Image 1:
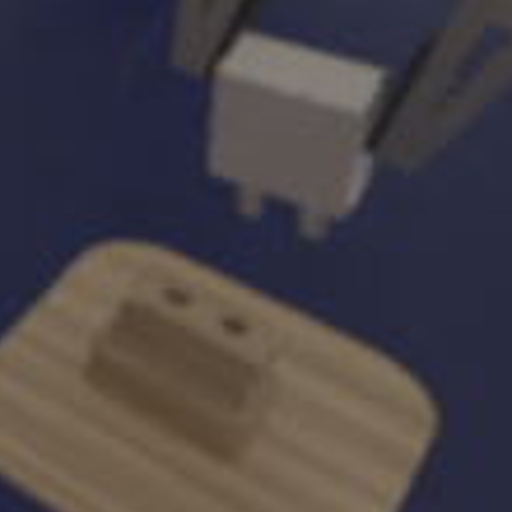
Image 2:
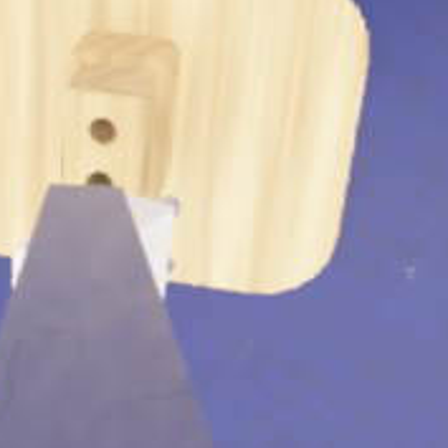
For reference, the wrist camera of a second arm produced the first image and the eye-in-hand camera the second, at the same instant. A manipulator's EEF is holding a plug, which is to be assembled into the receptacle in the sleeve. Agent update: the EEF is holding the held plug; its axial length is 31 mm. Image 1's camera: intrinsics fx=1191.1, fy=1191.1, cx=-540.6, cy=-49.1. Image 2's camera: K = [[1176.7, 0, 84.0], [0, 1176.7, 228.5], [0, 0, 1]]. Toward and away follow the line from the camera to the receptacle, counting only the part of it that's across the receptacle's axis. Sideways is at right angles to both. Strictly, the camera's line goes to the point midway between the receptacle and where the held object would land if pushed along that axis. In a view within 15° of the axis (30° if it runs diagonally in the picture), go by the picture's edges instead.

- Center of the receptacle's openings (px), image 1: [204, 309]
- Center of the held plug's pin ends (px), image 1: [280, 218]
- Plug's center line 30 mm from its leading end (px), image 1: [299, 73]
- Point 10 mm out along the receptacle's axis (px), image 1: [223, 259]
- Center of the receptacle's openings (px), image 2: [100, 159]
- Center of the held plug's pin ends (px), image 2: [166, 235]
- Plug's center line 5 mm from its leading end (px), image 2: [149, 248]
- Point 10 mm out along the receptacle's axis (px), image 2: [84, 191]
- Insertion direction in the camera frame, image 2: [0.21, -0.47, 0.86]
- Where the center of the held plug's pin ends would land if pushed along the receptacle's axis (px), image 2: [181, 190]
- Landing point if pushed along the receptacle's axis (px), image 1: [255, 282]

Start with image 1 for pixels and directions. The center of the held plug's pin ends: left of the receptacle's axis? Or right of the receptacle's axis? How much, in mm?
Right, 5 mm

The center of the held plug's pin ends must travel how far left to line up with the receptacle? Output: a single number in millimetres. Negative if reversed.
+5

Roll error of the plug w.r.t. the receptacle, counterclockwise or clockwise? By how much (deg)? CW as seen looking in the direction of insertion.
0°

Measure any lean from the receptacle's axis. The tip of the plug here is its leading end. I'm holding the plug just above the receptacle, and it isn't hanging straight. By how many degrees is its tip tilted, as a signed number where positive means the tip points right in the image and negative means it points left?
8°

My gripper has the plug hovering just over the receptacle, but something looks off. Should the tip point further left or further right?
Further left.

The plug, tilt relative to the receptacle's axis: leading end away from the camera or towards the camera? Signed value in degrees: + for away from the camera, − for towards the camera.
+16

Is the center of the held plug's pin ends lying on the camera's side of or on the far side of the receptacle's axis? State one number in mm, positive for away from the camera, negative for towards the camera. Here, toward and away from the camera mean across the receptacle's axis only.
+11

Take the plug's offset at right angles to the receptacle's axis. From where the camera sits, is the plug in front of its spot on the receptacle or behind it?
behind
